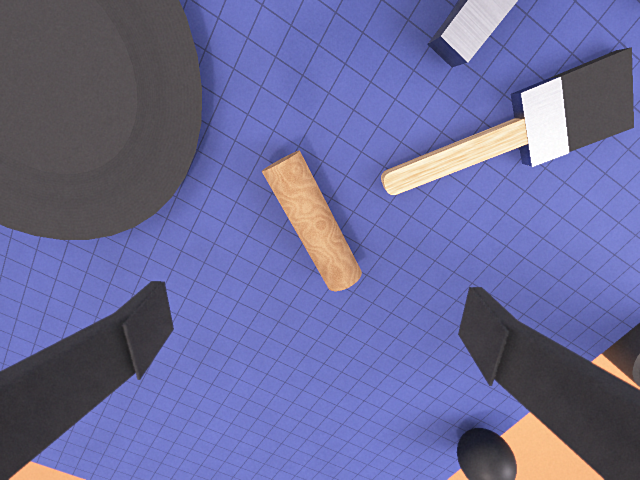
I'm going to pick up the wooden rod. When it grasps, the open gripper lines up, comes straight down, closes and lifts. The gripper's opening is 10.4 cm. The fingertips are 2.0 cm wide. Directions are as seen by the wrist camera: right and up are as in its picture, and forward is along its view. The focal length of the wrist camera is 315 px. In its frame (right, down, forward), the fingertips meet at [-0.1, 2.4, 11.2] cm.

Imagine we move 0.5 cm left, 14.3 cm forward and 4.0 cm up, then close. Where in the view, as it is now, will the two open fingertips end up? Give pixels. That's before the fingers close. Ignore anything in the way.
[248, 218] and [376, 221]

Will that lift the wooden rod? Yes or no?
Yes
